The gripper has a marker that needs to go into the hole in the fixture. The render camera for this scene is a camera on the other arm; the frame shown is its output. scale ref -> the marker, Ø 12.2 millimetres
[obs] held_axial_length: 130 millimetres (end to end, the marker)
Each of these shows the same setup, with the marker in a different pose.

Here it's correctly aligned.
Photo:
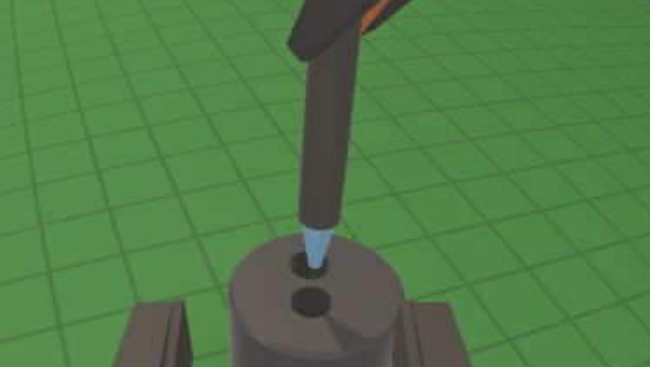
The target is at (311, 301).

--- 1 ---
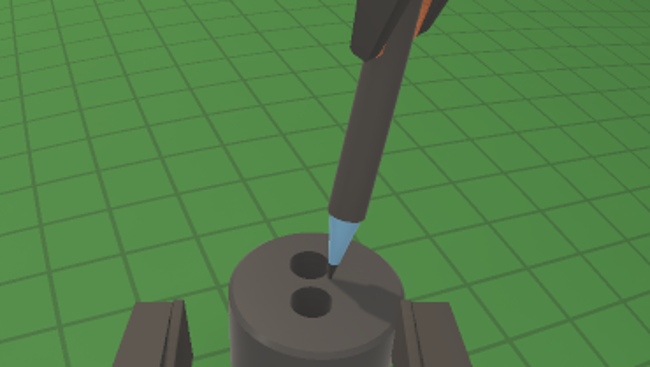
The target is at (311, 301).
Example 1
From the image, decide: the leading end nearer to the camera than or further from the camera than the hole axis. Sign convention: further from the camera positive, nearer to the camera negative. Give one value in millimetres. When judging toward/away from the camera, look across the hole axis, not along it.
11.4

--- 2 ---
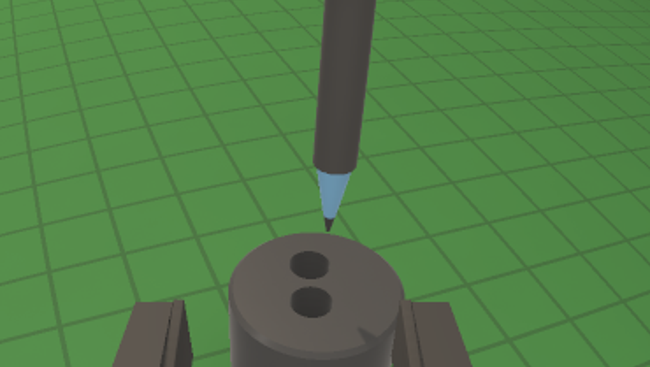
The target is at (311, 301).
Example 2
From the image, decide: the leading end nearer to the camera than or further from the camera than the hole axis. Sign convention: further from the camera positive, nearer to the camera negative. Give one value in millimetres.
4.5

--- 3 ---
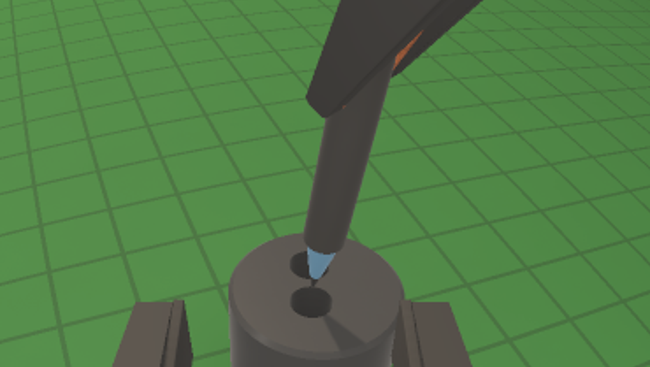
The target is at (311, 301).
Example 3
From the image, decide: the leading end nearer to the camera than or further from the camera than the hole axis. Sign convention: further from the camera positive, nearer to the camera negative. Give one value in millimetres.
0.0

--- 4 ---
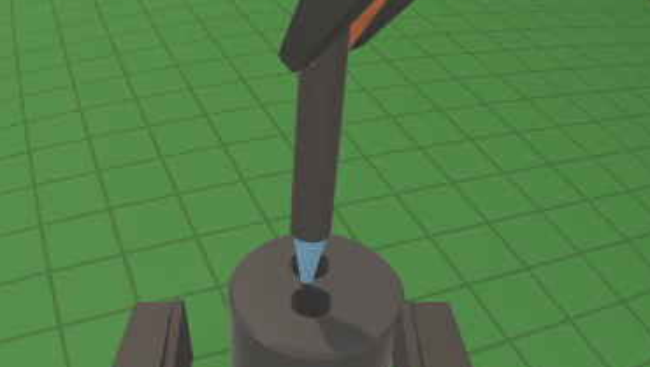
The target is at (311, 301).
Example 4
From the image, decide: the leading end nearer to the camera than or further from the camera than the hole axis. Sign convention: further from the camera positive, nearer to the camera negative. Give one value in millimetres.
-0.7

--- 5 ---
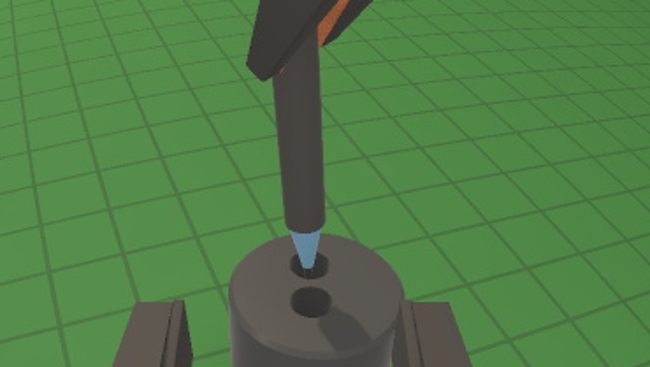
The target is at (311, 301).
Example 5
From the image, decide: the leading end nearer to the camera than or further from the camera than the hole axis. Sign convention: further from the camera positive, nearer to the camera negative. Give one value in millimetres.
6.7

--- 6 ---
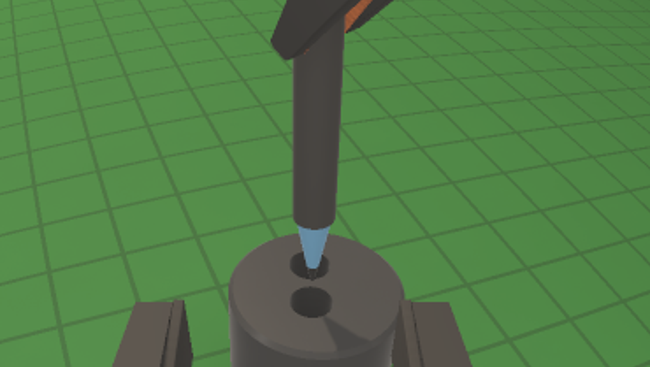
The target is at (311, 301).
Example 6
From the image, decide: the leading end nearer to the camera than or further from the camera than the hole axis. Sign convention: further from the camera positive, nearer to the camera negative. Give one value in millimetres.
-0.5

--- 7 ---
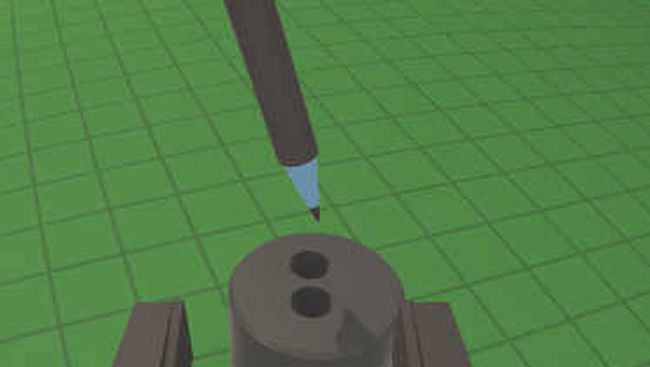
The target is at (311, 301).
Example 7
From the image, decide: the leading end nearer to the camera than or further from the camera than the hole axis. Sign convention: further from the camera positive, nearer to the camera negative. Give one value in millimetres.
11.2
